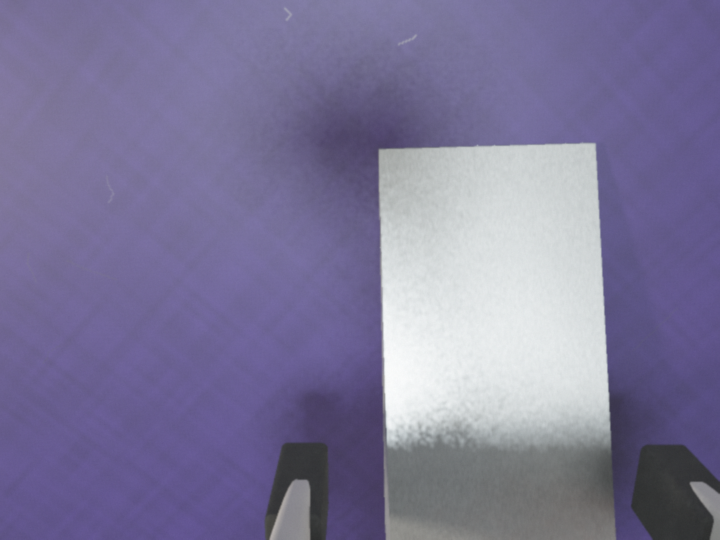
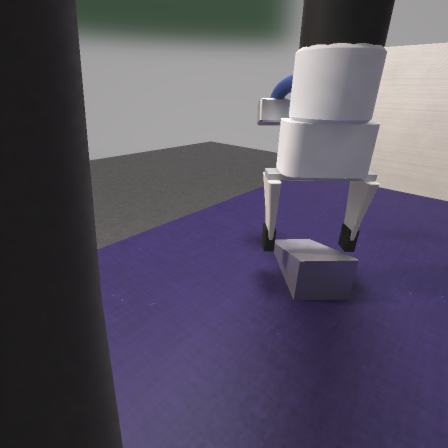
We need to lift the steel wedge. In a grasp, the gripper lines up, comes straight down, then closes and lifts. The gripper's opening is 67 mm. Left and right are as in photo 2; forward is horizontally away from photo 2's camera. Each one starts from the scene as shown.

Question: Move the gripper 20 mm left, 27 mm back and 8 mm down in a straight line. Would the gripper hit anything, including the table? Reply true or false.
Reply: true

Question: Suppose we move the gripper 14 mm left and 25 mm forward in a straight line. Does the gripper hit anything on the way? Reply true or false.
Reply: false

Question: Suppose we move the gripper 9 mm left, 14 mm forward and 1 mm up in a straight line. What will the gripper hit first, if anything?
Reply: Nothing

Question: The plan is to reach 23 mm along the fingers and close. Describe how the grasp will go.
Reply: It's held firmly, and lifts cleanly.

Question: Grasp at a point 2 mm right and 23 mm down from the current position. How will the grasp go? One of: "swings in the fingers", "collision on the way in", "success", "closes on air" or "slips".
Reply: success

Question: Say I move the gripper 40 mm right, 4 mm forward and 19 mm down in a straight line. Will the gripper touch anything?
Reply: Yes

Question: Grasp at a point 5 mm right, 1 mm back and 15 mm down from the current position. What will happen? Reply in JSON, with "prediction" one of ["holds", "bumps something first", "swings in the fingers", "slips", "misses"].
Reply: {"prediction": "holds"}

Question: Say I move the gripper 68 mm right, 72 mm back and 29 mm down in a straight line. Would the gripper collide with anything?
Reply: Yes

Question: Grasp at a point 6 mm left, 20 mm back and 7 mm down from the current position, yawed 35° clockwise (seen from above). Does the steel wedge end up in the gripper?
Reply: No

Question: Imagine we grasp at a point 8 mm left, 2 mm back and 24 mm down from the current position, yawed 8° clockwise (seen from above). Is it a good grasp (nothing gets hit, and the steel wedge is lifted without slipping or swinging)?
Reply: No

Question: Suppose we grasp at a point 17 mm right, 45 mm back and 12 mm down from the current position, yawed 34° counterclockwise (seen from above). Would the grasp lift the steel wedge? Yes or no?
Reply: No

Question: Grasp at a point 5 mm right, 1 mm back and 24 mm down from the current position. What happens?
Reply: It's held firmly, and lifts cleanly.
